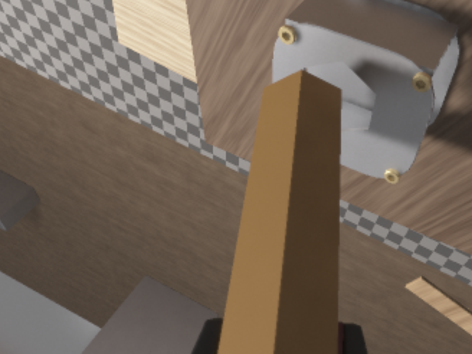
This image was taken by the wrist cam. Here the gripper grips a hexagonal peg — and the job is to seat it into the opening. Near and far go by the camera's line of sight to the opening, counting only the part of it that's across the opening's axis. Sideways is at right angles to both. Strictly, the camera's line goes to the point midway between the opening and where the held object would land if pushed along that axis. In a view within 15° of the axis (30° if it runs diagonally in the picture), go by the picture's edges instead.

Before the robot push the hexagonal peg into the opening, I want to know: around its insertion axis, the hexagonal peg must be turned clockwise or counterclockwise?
Clockwise

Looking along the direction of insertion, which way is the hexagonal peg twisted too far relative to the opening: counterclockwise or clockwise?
counterclockwise

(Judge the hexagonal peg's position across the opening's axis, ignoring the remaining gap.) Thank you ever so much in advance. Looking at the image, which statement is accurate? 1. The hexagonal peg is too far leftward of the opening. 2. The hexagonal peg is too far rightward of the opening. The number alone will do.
1

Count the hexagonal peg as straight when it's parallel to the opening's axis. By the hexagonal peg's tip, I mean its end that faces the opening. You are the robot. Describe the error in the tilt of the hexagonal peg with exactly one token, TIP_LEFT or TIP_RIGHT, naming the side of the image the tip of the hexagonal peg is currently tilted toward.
TIP_LEFT
